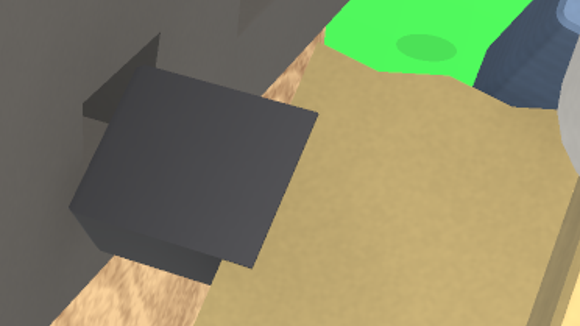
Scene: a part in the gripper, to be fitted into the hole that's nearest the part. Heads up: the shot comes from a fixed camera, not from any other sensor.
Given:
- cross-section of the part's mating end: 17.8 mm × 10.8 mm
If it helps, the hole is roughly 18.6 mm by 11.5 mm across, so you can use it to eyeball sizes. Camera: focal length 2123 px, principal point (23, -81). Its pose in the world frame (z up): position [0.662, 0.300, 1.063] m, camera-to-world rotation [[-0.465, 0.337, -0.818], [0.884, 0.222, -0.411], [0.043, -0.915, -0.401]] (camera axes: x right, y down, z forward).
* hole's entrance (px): (119, 116)
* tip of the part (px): (112, 162)
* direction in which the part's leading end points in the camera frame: [-0.88, -0.22, 0.41]
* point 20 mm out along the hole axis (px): (302, 168)
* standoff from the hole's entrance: 1.5 mm
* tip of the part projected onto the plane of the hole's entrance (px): (98, 158)

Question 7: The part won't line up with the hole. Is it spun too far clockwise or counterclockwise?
It's spun 32° too far counterclockwise.

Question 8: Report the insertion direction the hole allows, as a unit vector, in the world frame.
[0.00, -1.00, 0.00]

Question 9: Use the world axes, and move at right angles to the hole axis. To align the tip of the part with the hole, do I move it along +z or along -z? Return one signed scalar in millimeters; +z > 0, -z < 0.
+2.8

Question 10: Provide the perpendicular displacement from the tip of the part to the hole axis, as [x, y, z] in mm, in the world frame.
[-4.6, 0.0, 2.8]

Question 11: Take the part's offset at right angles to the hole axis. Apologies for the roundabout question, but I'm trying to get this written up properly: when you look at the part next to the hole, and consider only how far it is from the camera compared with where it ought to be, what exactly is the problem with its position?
It's too close to the camera

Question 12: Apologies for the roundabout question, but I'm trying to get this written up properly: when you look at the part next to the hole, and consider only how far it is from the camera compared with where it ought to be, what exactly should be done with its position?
Move it farther from the camera

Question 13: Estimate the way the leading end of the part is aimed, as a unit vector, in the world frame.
[0.00, -1.00, 0.00]
